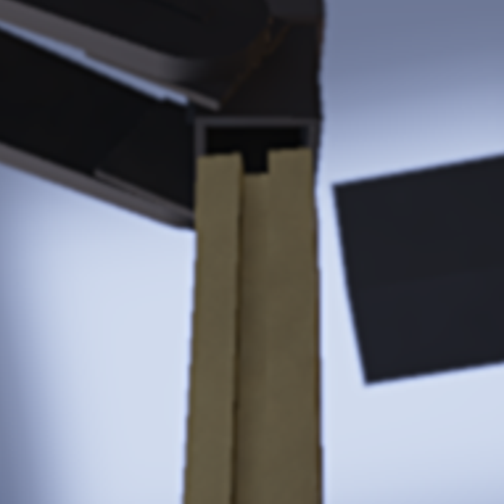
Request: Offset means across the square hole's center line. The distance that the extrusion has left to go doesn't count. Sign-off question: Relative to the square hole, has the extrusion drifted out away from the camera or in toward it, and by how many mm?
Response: In toward the camera, 6.8 mm
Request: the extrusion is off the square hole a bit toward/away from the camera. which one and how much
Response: toward, 6.8 mm
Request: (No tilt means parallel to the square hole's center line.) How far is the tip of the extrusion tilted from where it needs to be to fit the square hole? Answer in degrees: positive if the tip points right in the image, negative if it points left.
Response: +2°
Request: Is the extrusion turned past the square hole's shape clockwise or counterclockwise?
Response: counterclockwise
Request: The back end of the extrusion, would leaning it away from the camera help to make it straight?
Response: No
